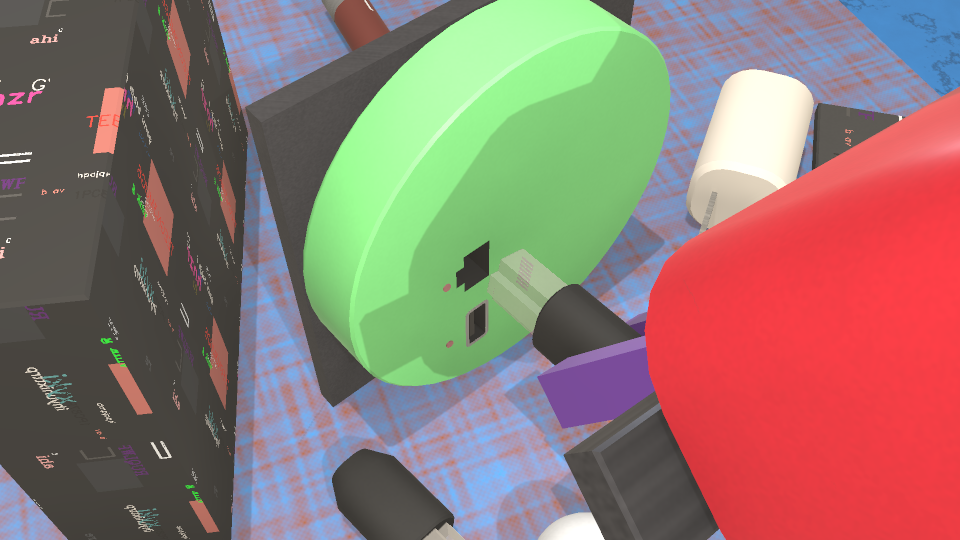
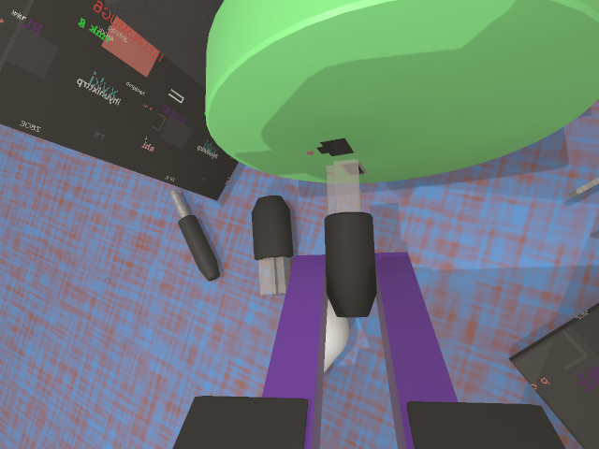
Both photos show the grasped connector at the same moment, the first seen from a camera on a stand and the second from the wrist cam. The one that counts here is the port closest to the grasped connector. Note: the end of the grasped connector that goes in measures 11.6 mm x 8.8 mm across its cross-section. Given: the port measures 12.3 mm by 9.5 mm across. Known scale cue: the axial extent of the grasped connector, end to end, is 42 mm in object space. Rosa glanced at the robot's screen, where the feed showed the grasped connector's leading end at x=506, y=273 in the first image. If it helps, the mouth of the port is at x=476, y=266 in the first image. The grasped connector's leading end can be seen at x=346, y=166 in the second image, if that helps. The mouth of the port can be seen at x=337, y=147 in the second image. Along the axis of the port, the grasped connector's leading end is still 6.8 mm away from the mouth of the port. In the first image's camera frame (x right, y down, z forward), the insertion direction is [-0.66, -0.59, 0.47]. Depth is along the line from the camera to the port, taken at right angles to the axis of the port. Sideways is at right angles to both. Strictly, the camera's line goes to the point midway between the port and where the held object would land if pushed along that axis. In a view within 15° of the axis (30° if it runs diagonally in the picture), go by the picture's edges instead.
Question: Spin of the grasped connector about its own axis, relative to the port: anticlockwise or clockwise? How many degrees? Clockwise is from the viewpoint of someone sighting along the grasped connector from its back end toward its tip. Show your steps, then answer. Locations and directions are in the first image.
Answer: Across its tip, its midline runs from x=491, y=280 to x=521, y=266
Matched to the port, that would run from x=491, y=284 to x=521, y=262
So it's rolled about 13° clockwise
Final answer: clockwise, 13 degrees
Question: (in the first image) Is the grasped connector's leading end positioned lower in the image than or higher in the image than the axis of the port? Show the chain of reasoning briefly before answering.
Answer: Tip at x=506, y=273, port at x=476, y=266
Gap along the axis ≈ 6.8 mm
Pushed straight in, it lands at x=485, y=254
Its miss has a component of 14.8 px toward the top of the picture
Scale that way ≈ 4.57 px/mm
Offset = 14.8 / 4.57 = 3.2 mm
Final answer: higher
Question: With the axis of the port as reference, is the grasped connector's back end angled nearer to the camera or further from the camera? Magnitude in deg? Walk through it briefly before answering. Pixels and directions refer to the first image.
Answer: Tip at x=506, y=273
20 mm back along its center line: x=572, y=329
If it were straight, that would be at x=572, y=331
The difference has a component of 0.8 px nearer to the camera
At about 1.77 px/mm, that's 0.8 / 1.77 = 0.5 mm
Its back end leans asin(0.5 / 20) = 1° that way, so its tip points further from the camera
Final answer: nearer, 1 degree
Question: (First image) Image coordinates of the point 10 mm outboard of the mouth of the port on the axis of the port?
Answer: x=507, y=294
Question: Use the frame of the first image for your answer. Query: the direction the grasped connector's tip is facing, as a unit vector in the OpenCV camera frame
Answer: [-0.66, -0.57, 0.49]
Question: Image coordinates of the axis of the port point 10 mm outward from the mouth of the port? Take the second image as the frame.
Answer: x=339, y=180
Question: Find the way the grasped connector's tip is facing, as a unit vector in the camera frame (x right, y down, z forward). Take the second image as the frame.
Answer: [-0.02, -0.98, 0.17]
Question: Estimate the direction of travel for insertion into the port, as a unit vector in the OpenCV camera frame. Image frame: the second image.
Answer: [-0.03, -0.99, 0.15]
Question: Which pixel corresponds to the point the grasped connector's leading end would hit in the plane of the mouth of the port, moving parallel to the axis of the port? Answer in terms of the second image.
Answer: x=344, y=144
